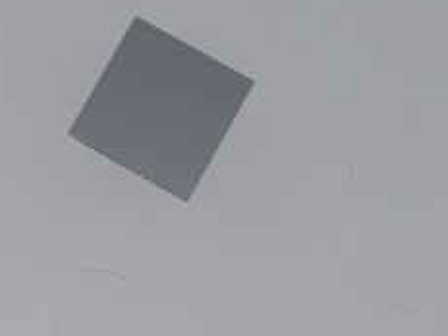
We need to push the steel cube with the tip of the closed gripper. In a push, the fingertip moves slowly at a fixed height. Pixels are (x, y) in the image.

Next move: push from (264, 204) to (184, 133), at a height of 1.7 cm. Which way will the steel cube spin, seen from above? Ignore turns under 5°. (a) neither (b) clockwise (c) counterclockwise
a
